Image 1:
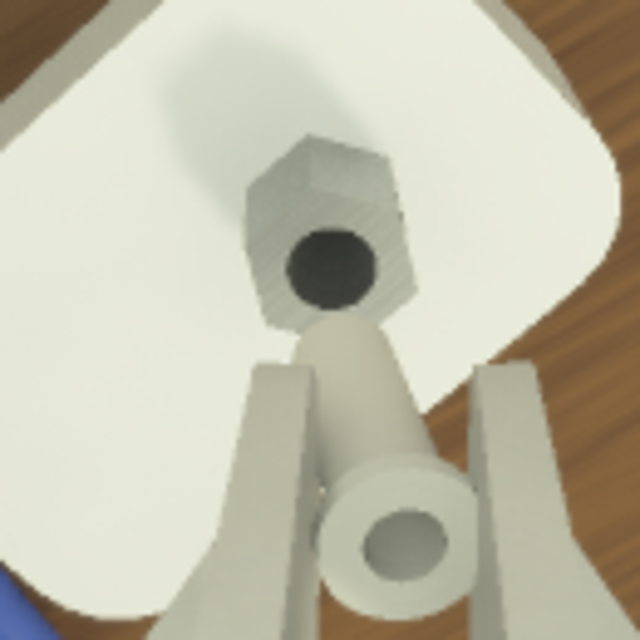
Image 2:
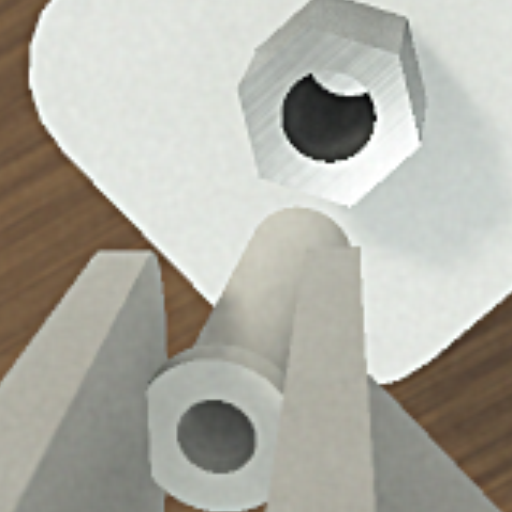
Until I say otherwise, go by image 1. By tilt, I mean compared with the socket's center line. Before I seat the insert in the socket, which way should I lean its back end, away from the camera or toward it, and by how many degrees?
Away from the camera, by 4 degrees.
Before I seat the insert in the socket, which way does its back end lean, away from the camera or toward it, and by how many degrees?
Toward the camera, by 4 degrees.
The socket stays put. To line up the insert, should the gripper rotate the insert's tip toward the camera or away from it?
Rotate the tip 4° toward the camera.
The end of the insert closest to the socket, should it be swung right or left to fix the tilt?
It should be swung right.
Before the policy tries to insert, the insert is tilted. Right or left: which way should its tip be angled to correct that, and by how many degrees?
Right, 5 degrees
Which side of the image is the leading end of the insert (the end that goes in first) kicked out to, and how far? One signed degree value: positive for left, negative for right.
5°
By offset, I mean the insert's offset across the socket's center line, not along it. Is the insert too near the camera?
Yes
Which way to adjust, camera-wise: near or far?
Far.
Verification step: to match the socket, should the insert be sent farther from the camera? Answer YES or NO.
YES
